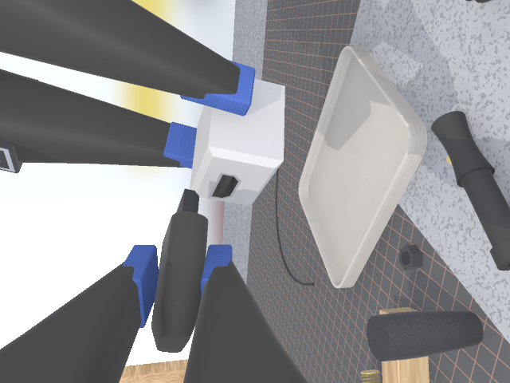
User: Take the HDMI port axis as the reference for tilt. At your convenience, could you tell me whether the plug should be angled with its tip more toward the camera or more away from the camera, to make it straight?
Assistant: Toward
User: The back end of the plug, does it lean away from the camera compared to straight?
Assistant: No
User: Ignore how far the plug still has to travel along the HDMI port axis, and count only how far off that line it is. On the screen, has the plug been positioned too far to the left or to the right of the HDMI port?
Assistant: It has been positioned too far to the left.
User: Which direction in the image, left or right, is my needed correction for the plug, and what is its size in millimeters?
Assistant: Right, 10.2 mm
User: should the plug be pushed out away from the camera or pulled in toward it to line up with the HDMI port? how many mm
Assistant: pushed out away from the camera, 1.2 mm
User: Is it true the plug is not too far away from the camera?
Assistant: Yes
